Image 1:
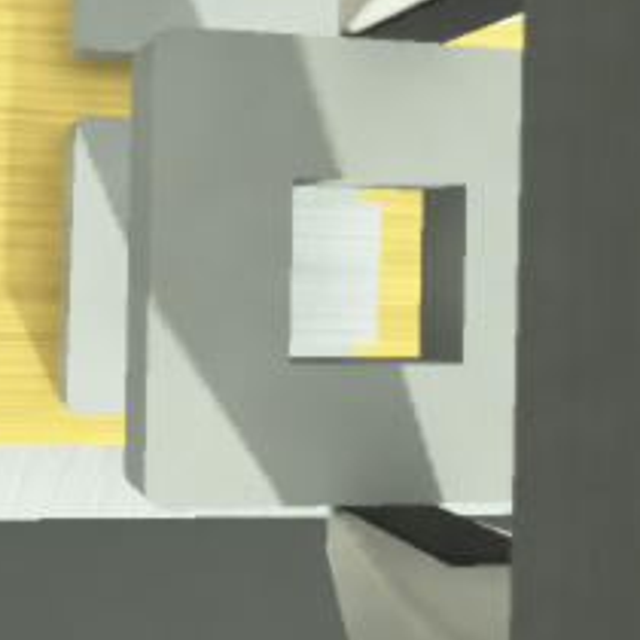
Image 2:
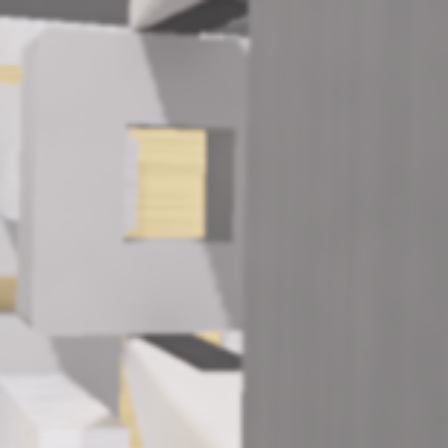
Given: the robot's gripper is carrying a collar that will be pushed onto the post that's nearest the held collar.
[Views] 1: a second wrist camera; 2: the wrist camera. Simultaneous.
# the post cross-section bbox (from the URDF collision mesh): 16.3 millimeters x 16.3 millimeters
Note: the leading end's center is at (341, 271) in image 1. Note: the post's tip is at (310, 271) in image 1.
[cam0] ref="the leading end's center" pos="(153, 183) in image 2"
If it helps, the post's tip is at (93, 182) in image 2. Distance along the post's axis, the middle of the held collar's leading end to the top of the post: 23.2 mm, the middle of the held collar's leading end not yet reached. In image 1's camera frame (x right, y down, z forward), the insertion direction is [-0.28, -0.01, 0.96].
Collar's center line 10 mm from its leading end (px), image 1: (372, 272)
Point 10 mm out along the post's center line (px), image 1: (336, 271)
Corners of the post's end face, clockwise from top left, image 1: (244, 196), (380, 203), (375, 343), (239, 340)
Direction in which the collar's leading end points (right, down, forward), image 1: [-0.28, -0.01, 0.96]
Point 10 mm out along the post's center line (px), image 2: (108, 182)
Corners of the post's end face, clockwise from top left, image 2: (50, 134), (139, 138), (135, 229), (47, 227)
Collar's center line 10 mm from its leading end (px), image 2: (175, 184)
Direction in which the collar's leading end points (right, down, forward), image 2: [-0.28, -0.01, 0.96]
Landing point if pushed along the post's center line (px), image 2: (112, 182)
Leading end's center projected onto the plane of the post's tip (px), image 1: (281, 270)

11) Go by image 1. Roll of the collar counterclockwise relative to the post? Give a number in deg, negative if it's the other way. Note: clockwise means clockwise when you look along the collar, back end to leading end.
1

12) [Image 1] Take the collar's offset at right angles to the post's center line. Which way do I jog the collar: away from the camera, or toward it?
away

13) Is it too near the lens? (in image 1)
Yes
